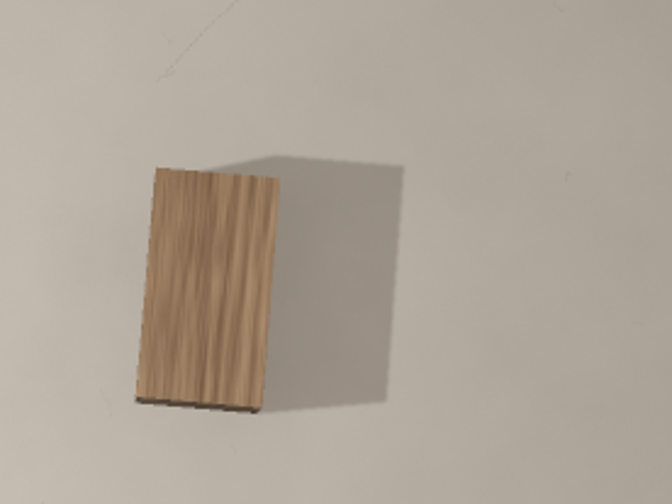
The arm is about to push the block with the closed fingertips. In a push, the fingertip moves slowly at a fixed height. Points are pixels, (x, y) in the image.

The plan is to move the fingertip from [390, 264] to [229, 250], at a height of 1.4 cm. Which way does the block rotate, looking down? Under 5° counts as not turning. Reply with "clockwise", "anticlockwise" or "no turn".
anticlockwise
